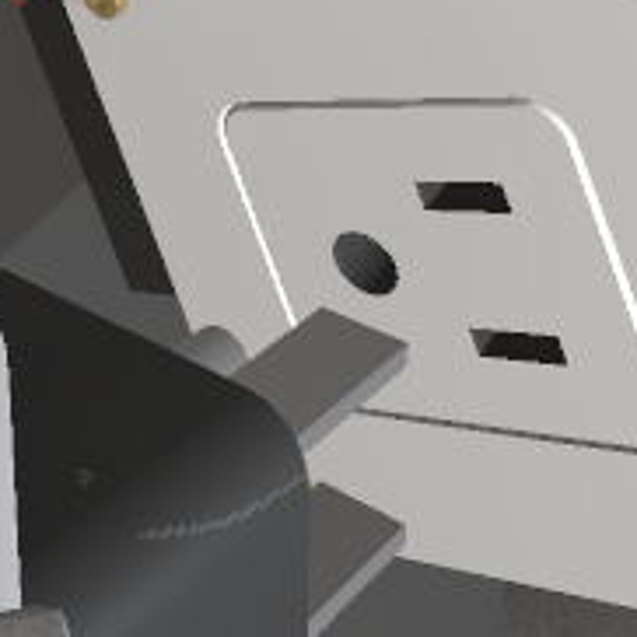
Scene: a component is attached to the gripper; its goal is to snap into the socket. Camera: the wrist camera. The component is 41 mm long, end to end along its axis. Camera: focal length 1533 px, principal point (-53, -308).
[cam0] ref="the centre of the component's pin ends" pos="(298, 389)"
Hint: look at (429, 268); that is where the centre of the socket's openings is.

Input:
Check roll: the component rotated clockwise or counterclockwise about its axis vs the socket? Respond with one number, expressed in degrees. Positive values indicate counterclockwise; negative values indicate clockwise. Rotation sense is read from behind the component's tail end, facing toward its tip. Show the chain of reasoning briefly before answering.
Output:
Across its tip, its midline runs from (199, 342) to (408, 442)
Matched to the socket, that would run from (203, 375) to (404, 406)
So it's rolled about 17° clockwise
Final answer: -17
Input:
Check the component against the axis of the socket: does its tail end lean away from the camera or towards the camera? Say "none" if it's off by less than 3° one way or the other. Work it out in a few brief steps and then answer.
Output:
If it were straight, the component would be seen about 51° from end-on
It's seen about 45° from end-on
Its tail end leans 51 - 45 = 6° towards the camera, so its tip points away from the camera
Final answer: towards
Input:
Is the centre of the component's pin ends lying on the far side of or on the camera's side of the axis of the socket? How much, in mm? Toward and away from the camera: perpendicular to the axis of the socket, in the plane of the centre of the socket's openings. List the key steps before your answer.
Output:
Tip at (298, 389), socket at (429, 268)
Gap along the axis ≈ 21.5 mm
Pushed straight in, it lands at (430, 217)
Its miss has a component of 40.0 px towards the camera
Scale that way ≈ 9.2 px/mm
Offset = 40.0 / 9.2 = 4.3 mm
Final answer: 4.3 mm to the camera's side
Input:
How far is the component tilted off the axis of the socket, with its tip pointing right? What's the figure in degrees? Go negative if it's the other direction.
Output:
9
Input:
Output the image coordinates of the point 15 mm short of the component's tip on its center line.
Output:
(163, 498)
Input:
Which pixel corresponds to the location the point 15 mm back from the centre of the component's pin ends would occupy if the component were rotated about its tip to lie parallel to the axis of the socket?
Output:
(180, 543)
